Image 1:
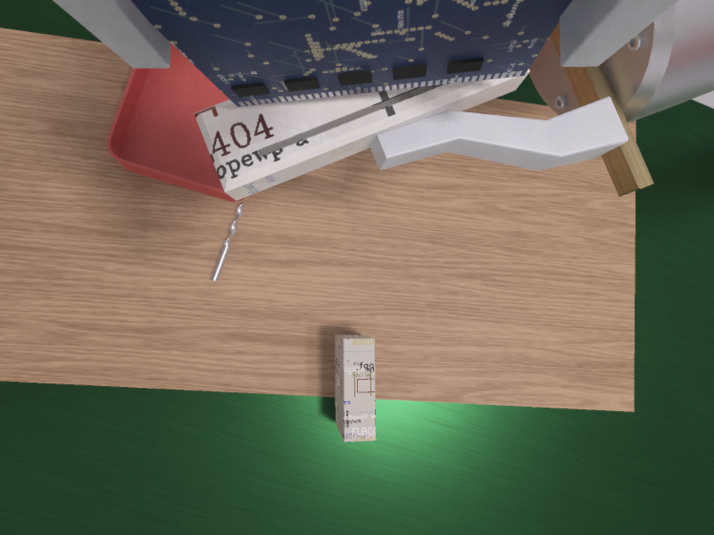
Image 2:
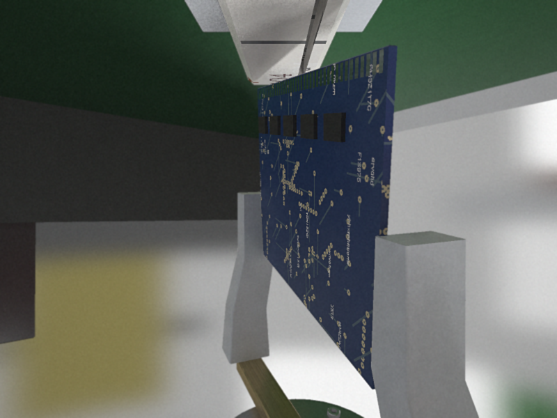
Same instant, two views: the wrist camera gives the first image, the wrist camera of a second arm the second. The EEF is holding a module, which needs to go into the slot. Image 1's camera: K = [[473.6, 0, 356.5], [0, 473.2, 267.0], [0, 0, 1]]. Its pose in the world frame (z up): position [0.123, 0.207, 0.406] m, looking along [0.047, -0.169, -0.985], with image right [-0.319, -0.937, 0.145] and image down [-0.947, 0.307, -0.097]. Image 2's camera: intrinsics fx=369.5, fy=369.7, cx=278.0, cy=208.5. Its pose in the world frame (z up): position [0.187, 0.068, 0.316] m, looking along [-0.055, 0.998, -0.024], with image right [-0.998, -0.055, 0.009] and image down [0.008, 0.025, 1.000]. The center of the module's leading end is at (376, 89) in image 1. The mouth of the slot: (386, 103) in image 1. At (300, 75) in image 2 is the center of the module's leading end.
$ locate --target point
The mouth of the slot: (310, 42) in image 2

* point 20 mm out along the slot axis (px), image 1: (390, 73)
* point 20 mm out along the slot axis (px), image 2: (309, 124)
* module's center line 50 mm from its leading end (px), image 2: (300, 256)
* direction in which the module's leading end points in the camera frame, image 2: [-0.02, -0.97, -0.24]
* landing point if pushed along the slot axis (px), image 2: (300, 45)
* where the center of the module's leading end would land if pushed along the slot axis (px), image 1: (375, 99)

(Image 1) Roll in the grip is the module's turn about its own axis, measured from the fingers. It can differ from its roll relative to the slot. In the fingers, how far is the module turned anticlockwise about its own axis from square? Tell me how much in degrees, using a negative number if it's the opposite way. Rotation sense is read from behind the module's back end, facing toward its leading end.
4

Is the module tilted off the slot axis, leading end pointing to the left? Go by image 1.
no

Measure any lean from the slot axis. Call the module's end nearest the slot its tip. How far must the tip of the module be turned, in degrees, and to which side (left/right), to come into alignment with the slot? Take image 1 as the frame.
5 degrees, left

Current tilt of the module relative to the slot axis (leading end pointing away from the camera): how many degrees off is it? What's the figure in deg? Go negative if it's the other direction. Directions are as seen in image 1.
4

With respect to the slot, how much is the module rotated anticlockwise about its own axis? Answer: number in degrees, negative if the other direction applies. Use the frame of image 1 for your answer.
-18

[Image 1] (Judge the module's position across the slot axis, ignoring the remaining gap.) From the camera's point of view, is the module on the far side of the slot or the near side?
The far side

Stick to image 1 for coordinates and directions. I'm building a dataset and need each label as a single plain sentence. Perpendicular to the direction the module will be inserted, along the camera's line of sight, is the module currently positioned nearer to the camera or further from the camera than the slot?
It is positioned further from the camera.

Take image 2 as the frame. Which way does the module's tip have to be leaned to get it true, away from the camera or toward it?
Away

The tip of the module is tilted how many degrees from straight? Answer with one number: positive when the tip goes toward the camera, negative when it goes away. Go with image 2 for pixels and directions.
+6°
